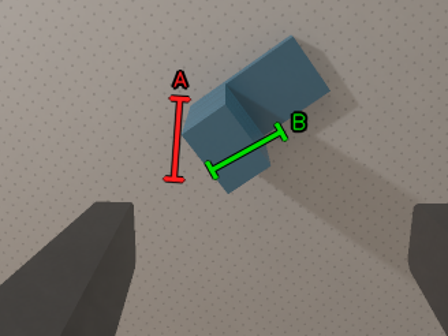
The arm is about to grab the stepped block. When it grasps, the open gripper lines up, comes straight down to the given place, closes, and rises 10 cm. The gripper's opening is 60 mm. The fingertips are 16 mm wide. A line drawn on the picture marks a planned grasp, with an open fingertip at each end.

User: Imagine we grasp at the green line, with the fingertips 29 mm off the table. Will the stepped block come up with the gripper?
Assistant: Yes.
